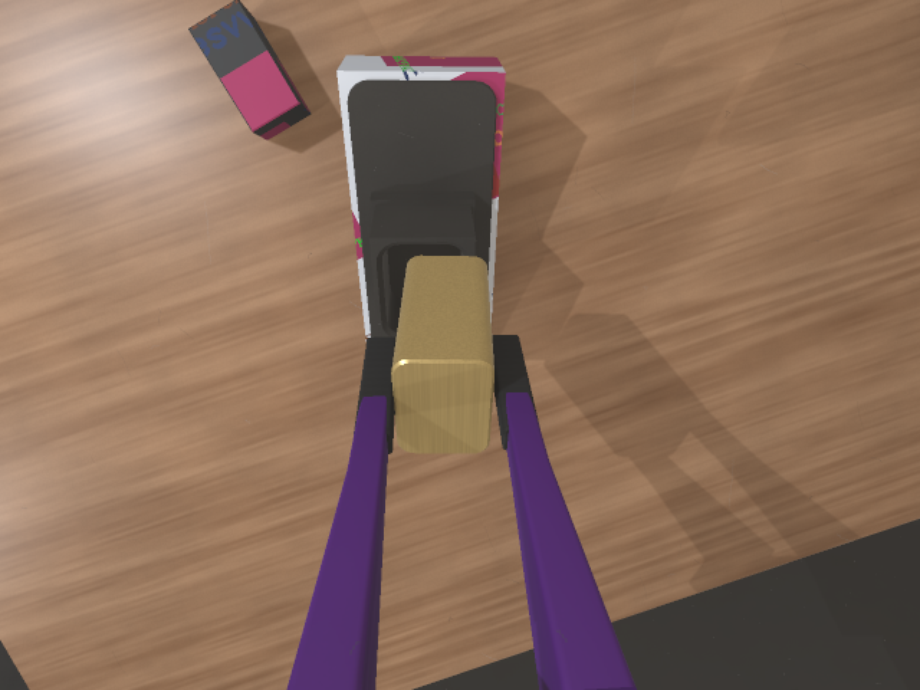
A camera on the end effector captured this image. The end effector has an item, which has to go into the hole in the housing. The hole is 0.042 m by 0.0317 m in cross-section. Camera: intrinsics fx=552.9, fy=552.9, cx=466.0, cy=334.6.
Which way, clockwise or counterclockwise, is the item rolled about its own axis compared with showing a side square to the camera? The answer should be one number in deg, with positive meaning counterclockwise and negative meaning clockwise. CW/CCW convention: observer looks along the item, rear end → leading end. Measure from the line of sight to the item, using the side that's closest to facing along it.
1.6
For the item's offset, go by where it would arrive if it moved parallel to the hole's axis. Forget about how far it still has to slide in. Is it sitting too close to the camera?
Yes
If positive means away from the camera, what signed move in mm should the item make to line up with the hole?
+11.2 mm
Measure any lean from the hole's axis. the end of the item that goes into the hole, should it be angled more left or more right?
left
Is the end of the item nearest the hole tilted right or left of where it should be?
right
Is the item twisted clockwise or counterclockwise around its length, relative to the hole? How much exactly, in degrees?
0.0°
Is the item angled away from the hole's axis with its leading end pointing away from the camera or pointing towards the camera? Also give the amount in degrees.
Towards, 2.7°
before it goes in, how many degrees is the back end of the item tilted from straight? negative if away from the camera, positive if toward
-2.7°
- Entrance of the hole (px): x=424, y=294
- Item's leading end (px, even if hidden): x=447, y=300
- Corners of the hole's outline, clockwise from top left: x=380, y=247, x=465, y=246, x=463, y=336, x=387, y=337
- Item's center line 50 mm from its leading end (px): x=443, y=403
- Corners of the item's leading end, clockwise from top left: x=408, y=256, x=485, y=257, x=481, y=340, x=412, y=339
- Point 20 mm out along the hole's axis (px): x=424, y=323
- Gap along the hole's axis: 22.6 mm
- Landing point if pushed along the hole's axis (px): x=445, y=269
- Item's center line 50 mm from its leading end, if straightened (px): x=453, y=397
